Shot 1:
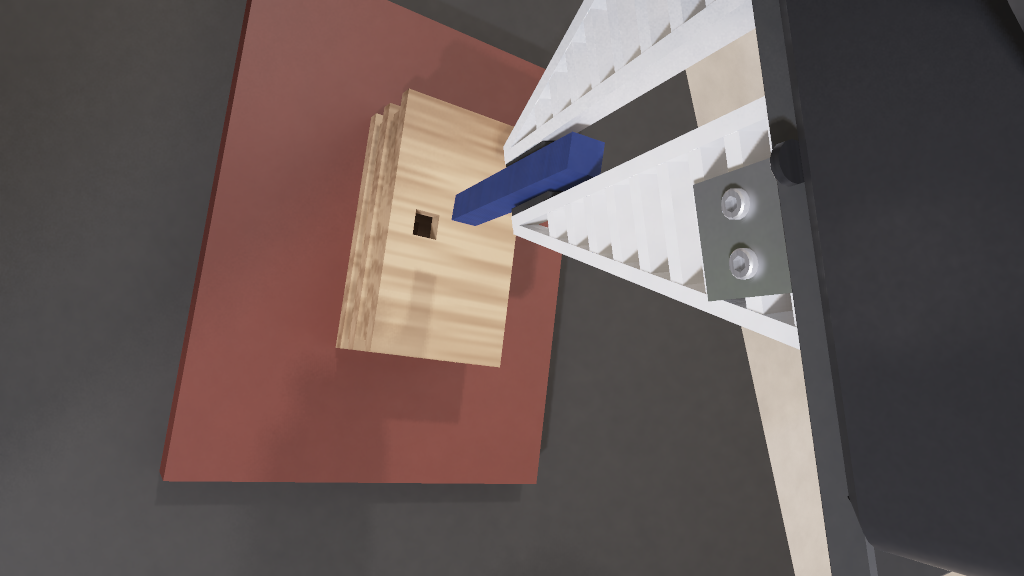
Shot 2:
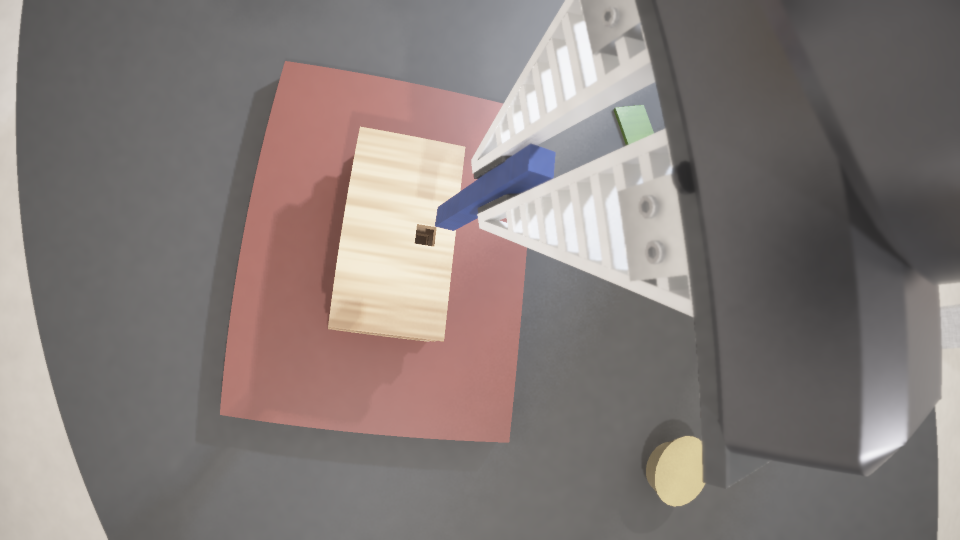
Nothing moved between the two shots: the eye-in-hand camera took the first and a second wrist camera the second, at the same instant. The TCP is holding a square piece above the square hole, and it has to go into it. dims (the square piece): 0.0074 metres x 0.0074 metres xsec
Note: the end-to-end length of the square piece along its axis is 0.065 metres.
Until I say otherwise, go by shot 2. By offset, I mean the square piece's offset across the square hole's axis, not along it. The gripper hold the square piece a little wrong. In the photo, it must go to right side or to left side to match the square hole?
Left side
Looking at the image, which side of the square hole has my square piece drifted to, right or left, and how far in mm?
Right, 1.4 mm
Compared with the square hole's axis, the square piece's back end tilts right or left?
right
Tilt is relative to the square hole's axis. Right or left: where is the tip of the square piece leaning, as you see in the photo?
left
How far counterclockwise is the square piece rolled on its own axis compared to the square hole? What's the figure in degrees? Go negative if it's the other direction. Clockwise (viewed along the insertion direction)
-2
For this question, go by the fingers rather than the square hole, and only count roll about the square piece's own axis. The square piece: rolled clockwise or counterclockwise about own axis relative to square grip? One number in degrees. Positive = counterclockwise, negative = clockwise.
-16
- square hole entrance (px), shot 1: (426, 224)
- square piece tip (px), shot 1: (465, 210)
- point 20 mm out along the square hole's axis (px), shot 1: (454, 216)
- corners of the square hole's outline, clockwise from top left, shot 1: (416, 209), (439, 215), (436, 240), (412, 234)
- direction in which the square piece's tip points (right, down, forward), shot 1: [-0.42, 0.05, 0.91]
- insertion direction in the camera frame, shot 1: [-0.54, 0.04, 0.84]
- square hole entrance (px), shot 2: (425, 235)
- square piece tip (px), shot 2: (445, 219)
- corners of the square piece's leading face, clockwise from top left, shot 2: (437, 207), (456, 211), (453, 231), (434, 226)
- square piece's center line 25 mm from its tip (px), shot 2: (474, 201)
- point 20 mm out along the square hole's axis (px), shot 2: (436, 224)
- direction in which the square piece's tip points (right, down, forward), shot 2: [-0.42, 0.13, 0.90]
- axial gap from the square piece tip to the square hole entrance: 29.3 mm
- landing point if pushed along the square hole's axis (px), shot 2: (429, 235)
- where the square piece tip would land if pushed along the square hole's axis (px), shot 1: (422, 223)
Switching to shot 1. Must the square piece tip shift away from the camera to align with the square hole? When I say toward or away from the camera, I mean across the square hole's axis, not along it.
yes
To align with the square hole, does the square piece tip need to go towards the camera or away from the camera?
away
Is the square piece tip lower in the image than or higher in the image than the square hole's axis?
higher
